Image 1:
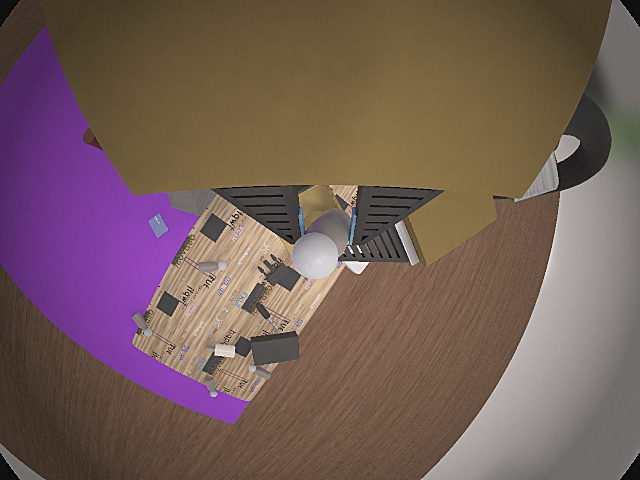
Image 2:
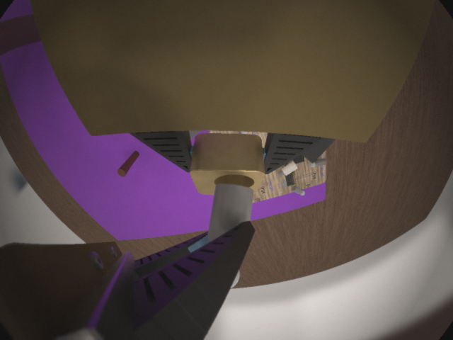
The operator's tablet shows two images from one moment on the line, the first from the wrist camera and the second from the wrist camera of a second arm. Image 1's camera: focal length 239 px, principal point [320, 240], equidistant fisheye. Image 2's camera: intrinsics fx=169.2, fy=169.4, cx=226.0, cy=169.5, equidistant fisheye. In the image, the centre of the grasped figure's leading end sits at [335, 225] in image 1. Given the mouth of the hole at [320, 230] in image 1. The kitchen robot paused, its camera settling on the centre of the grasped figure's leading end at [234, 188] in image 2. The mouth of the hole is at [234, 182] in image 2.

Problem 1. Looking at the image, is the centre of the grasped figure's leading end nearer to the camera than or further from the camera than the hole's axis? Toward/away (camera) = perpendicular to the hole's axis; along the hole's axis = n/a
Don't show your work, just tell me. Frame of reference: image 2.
Nearer
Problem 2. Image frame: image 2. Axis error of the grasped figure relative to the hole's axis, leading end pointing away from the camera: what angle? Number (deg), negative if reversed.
-9
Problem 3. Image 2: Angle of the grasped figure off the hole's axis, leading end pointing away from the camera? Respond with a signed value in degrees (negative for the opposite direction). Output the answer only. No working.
-9
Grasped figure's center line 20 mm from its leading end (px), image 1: [326, 238]
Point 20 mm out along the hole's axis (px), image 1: [319, 244]
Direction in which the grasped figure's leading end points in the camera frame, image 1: [0.23, -0.31, 0.92]
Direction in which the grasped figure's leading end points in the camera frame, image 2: [0.14, -0.95, 0.29]
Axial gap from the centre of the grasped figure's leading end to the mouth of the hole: 6 mm
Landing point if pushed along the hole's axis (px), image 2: [234, 175]
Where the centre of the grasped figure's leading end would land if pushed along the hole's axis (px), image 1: [335, 222]
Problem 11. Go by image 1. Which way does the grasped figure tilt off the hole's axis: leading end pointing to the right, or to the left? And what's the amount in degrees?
Right, 12°
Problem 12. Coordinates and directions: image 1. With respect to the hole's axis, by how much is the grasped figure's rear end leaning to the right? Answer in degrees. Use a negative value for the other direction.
-12
